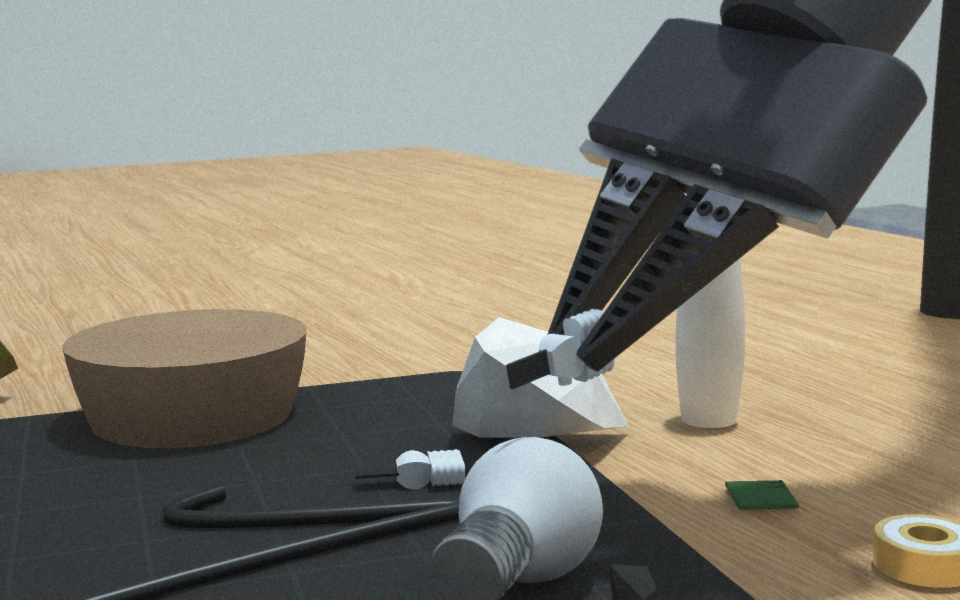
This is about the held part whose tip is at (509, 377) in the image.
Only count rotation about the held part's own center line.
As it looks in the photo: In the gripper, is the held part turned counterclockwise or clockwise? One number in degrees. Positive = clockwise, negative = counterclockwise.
-12
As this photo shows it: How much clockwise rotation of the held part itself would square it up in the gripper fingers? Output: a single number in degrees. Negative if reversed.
12
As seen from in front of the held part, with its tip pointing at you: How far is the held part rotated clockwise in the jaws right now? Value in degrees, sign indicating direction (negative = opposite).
-12
